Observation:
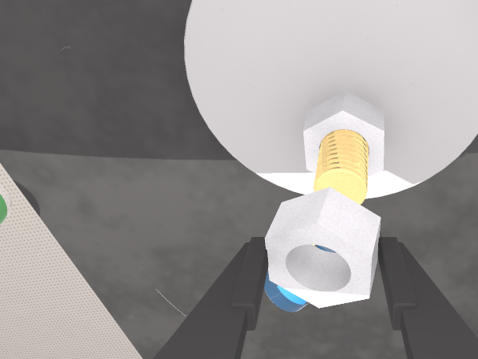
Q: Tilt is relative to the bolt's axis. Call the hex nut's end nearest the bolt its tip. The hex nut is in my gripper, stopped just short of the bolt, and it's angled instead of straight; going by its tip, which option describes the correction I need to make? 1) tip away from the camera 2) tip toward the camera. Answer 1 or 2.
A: 1
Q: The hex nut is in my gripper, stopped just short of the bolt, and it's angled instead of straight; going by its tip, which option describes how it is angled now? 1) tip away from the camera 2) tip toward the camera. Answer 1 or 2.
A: 2
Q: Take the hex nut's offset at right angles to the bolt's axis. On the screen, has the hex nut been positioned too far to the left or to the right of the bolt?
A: It has been positioned too far to the left.
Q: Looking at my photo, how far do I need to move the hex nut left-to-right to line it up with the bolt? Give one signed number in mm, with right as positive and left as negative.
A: +2.0 mm
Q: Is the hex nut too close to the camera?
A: Yes.
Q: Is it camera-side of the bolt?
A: Yes.
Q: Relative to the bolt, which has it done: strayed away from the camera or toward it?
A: toward
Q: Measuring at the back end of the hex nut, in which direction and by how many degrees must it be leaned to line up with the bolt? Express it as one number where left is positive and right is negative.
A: -9°
